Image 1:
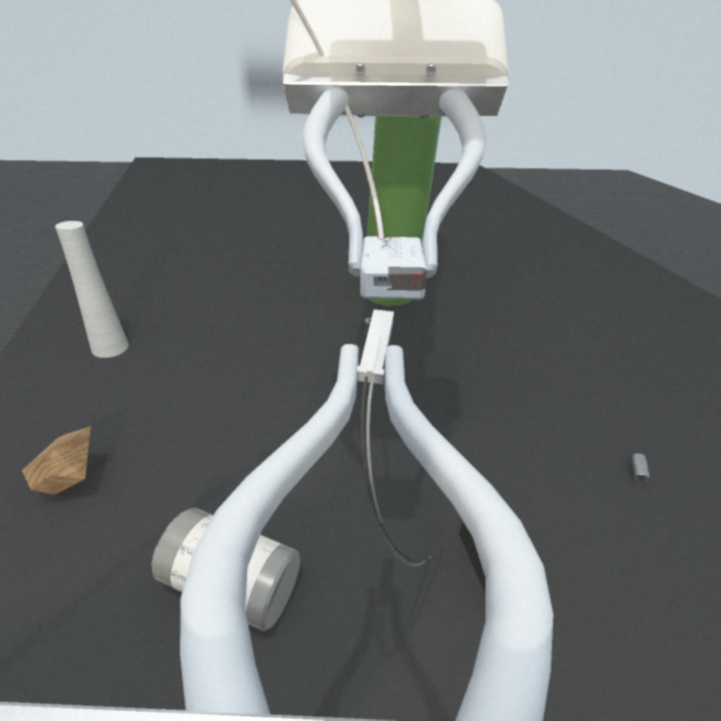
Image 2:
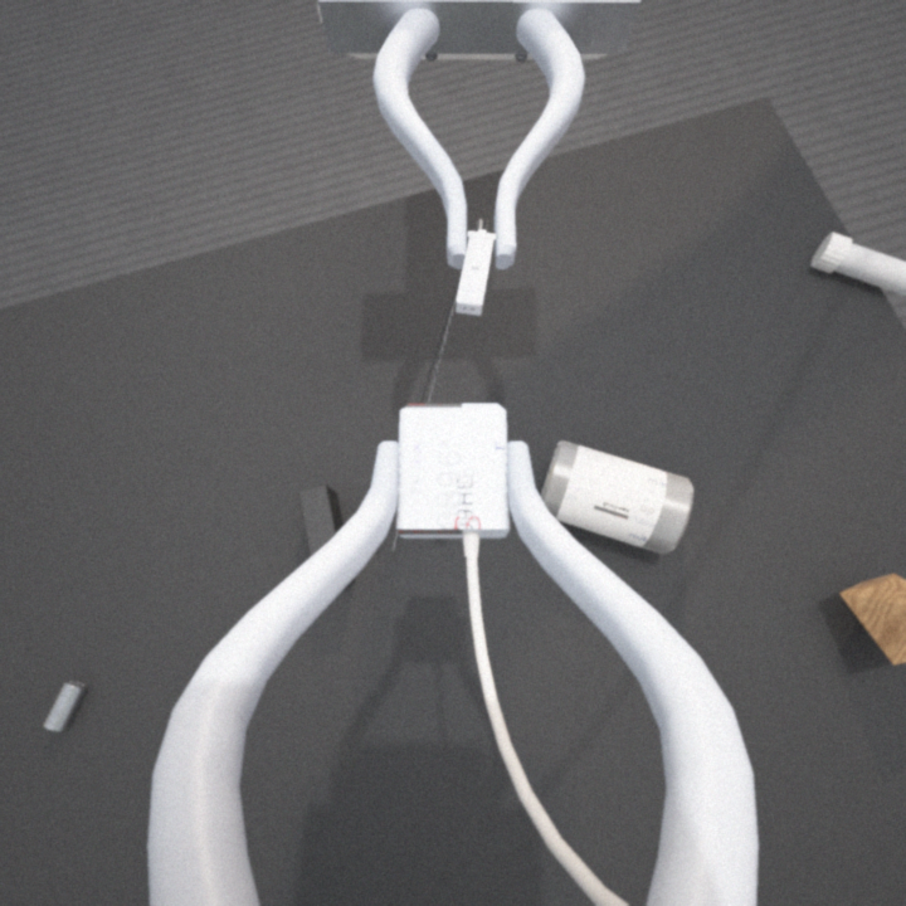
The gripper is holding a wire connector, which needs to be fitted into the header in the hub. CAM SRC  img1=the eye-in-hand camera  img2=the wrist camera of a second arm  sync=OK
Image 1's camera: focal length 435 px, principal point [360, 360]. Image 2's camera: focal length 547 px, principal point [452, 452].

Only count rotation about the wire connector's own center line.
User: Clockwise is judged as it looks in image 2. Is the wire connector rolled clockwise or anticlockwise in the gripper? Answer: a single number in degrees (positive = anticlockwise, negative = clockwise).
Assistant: -0.9
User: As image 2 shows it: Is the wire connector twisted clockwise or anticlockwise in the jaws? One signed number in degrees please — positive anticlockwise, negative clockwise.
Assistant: -0.9
